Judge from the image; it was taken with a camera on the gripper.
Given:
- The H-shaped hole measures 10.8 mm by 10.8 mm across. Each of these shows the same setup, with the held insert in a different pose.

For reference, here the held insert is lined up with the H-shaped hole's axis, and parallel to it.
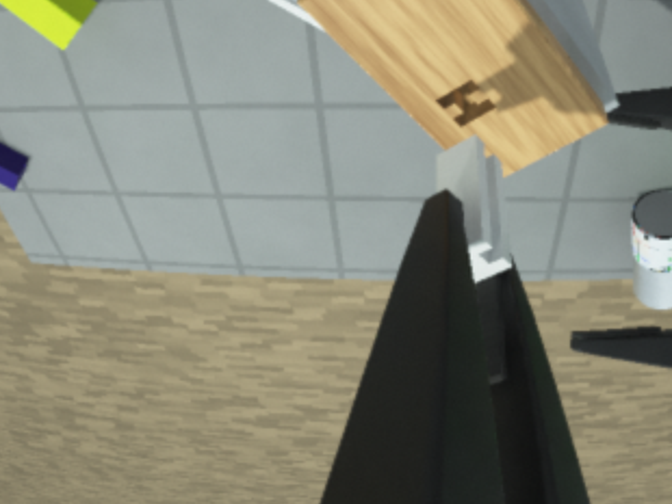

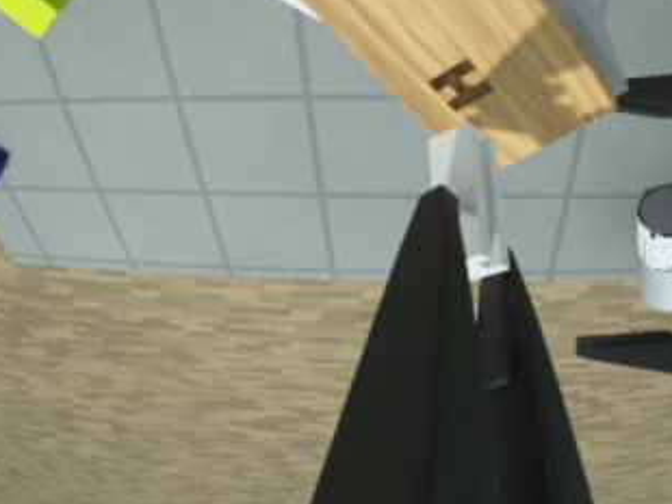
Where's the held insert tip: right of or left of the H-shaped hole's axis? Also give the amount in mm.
0 mm
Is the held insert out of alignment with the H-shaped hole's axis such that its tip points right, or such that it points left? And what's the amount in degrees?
Left, 2°
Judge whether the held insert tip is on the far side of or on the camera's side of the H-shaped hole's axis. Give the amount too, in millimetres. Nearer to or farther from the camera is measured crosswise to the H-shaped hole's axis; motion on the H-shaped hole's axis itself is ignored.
Far side, 7 mm
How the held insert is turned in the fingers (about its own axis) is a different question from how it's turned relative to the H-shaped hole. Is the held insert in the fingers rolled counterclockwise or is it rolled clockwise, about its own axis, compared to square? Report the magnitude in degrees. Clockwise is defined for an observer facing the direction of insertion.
Clockwise, 1°
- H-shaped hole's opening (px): (461, 85)
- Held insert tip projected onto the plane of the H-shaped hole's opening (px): (460, 109)

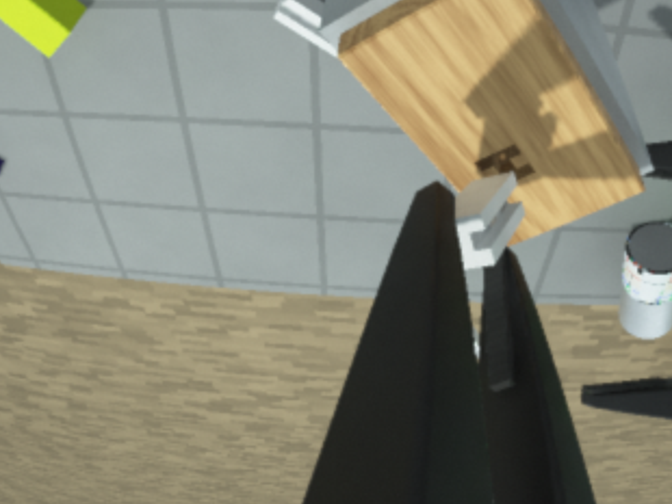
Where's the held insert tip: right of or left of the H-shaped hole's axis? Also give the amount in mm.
Left, 2 mm
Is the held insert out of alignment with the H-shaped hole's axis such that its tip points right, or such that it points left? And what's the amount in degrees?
Right, 15°
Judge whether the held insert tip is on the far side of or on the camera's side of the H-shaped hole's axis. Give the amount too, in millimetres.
Far side, 4 mm
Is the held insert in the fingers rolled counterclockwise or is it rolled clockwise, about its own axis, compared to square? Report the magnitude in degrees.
Clockwise, 15°
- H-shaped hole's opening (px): (505, 167)
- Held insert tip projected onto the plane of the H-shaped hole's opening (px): (496, 179)

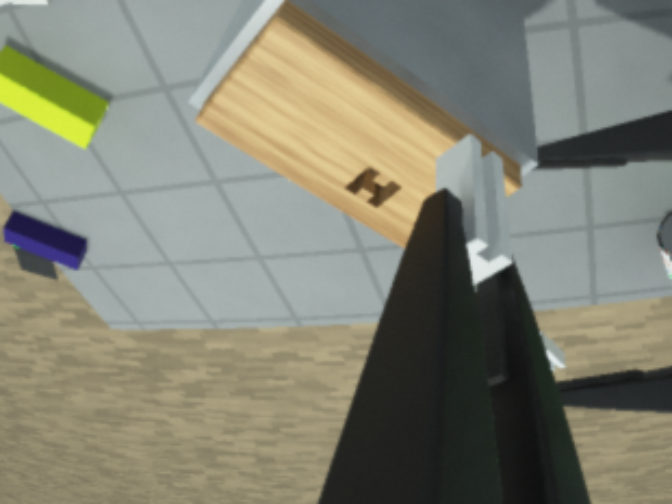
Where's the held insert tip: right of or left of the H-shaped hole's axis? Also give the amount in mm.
Right, 22 mm
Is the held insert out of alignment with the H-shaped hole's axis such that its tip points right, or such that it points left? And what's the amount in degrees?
Left, 3°
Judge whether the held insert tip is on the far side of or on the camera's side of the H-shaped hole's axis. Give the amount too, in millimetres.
Camera's side, 22 mm
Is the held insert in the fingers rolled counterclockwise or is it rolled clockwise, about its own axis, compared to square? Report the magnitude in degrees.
Counterclockwise, 8°
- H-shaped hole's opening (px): (373, 187)
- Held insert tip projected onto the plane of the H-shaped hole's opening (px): (469, 132)

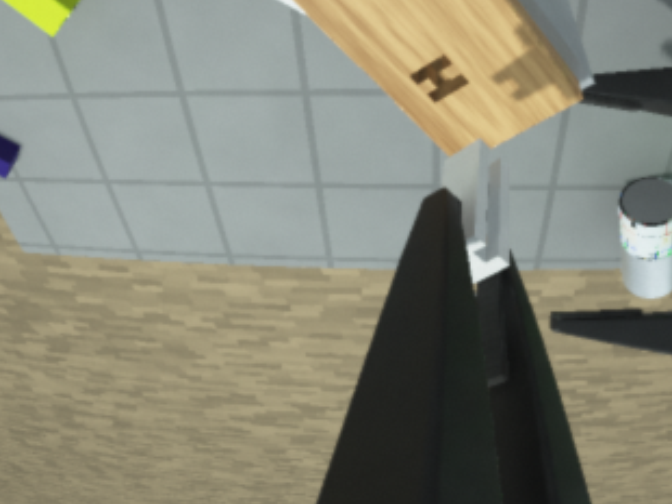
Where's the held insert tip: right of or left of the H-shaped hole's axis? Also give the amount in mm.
Right, 8 mm
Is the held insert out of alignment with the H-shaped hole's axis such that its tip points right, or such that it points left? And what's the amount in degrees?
Right, 5°
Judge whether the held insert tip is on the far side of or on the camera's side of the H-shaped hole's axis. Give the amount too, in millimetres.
Far side, 6 mm
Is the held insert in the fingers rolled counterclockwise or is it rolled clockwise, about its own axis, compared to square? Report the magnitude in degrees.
Counterclockwise, 6°
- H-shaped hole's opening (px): (439, 79)
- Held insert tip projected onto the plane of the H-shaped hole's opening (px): (472, 96)

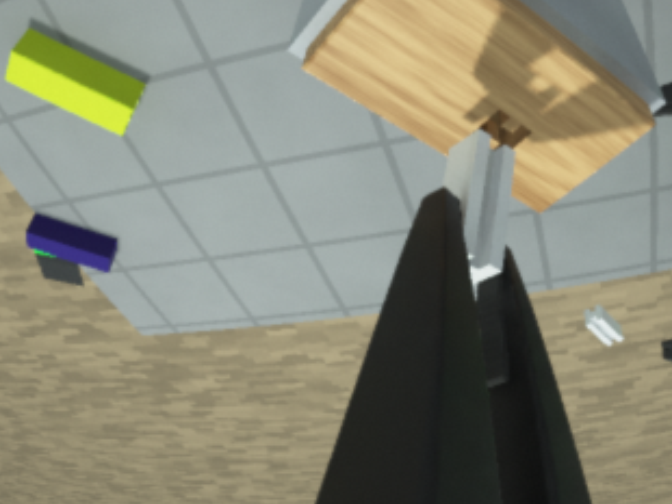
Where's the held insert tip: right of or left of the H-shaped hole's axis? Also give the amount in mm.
Left, 4 mm
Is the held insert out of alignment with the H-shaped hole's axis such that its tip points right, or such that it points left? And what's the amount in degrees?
Right, 10°
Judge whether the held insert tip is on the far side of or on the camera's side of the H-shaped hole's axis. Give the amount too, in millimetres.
Camera's side, 4 mm
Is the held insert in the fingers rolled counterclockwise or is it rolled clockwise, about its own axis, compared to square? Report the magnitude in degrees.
Counterclockwise, 15°
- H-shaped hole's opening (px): (500, 134)
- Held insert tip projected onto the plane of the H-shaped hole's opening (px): (480, 123)

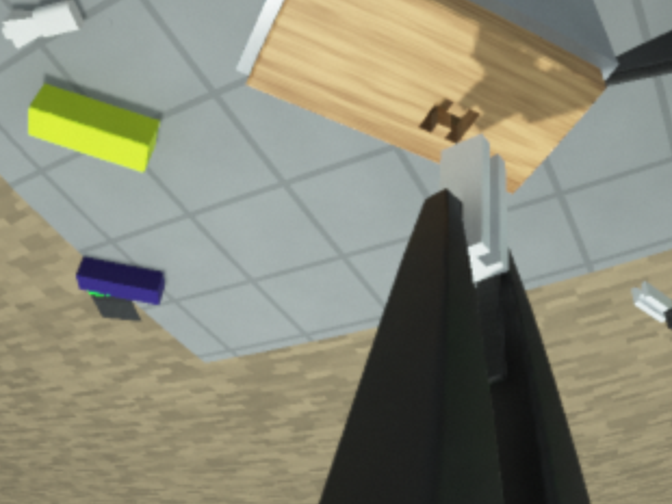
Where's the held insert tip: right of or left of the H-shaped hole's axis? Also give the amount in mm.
Right, 5 mm
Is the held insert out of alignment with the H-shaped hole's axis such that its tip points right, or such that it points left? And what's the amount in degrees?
Right, 3°
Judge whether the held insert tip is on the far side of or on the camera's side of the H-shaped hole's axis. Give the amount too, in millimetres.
Far side, 1 mm
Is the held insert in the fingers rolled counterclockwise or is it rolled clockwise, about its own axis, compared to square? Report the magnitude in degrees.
Clockwise, 4°
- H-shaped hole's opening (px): (449, 120)
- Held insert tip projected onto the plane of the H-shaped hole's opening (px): (471, 123)

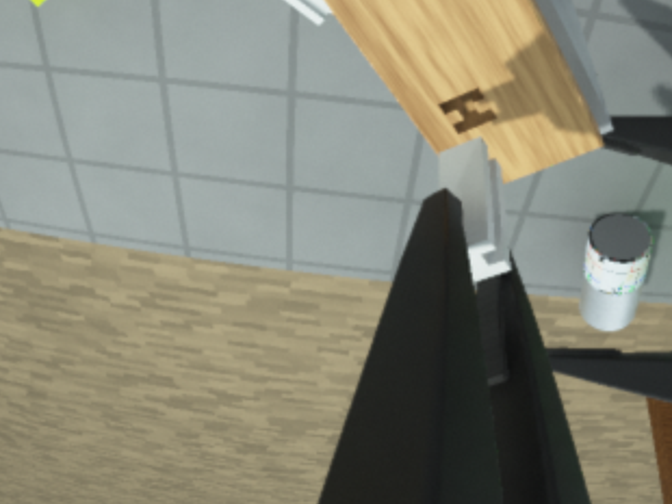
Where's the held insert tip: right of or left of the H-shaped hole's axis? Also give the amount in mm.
0 mm
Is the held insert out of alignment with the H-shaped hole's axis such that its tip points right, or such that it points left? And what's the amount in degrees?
0°
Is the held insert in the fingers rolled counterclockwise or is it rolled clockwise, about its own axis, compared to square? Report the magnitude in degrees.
Clockwise, 8°
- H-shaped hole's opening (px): (468, 111)
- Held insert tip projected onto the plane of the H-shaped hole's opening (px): (467, 111)
